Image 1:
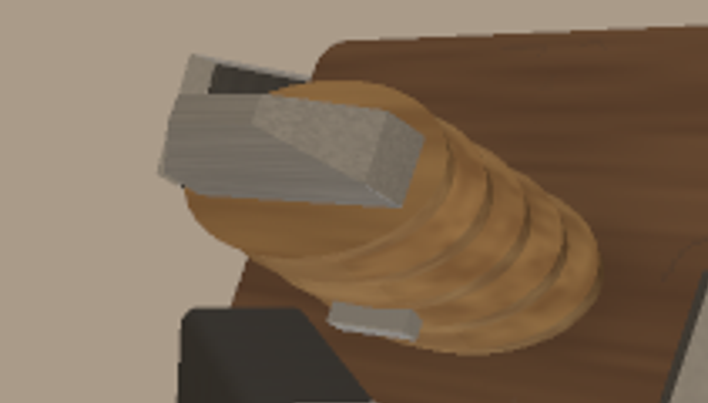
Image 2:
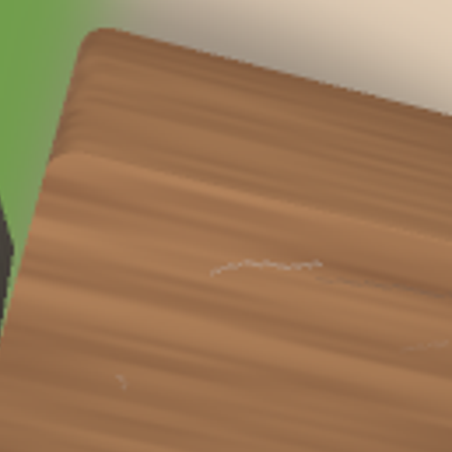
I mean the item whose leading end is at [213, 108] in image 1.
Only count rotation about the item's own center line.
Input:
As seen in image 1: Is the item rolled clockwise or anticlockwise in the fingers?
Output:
Anticlockwise
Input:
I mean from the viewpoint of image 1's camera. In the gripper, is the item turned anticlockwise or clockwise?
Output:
Anticlockwise
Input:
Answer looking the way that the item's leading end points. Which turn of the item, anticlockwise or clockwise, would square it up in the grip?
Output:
Anticlockwise
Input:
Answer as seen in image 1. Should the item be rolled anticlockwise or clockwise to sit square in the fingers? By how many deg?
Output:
17.0 degrees clockwise
